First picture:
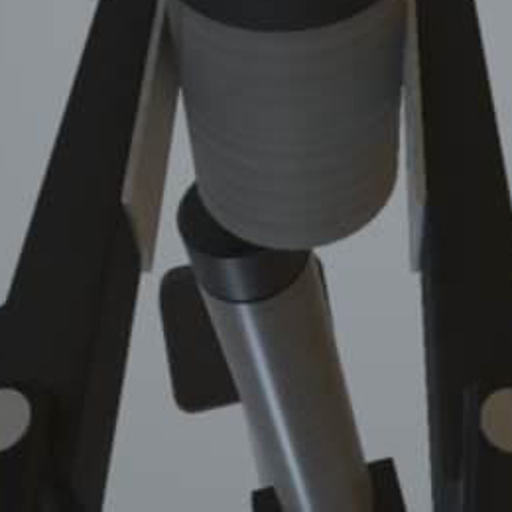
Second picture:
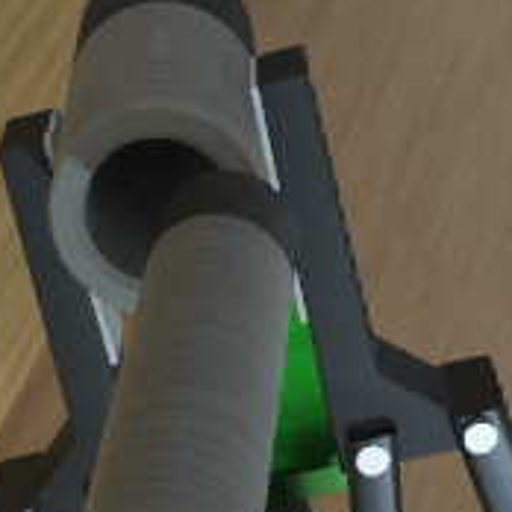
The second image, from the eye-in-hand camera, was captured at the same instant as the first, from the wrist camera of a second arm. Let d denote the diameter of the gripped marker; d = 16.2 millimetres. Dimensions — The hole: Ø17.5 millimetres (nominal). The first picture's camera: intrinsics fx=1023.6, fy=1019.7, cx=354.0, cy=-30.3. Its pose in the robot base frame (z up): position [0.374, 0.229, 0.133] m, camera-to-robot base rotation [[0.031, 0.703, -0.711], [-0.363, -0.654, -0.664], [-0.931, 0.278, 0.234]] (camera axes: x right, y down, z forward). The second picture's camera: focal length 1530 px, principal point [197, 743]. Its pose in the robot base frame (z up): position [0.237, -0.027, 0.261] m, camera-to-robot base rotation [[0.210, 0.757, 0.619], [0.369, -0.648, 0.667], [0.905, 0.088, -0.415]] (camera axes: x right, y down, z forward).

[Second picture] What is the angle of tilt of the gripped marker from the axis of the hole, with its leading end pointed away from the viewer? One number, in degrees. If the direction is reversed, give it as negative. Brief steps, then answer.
Leading end at [228, 233]
30 mm back along its center line: [199, 385]
If it were straight, that would be at [232, 363]
The difference has a component of 23.6 px away from the viewer
At about 9.03 px/mm, that's 23.6 / 9.03 = 2.6 mm
Its rear end leans asin(2.6 / 30) = 5° that way, so its leading end points toward the viewer
Final answer: -5
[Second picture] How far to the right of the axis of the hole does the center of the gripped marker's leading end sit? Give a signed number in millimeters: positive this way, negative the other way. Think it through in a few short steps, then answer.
Leading end at [228, 233], hole at [158, 216]
Gap along the axis ≈ 6.0 mm
Pushed straight in, it lands at [227, 211]
Its miss has a component of 69.9 px to the right
Scale that way ≈ 8.58 px/mm
Offset = 69.9 / 8.58 = 8.1 mm
Final answer: 8.1
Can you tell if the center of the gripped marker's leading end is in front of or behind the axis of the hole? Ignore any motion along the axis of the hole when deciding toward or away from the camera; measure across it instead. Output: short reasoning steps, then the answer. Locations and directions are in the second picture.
Leading end at [228, 233], hole at [158, 216]
Gap along the axis ≈ 6.0 mm
Pushed straight in, it lands at [227, 211]
Its miss has a component of 6.0 px toward the viewer
Scale that way ≈ 8.33 px/mm
Offset = 6.0 / 8.33 = 0.7 mm
Final answer: in front
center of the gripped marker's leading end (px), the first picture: [236, 201]
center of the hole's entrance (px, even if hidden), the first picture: [297, 164]
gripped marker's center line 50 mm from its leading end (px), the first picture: [298, 401]
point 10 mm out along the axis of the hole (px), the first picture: [300, 210]
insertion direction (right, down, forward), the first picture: [0.00, -0.75, -0.66]
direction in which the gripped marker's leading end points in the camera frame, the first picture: [-0.13, -0.78, -0.61]
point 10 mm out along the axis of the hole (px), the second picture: [156, 254]
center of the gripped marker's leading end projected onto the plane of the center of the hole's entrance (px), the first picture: [232, 172]
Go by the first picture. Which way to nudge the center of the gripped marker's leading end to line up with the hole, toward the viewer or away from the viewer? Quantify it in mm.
away, 0.2 mm
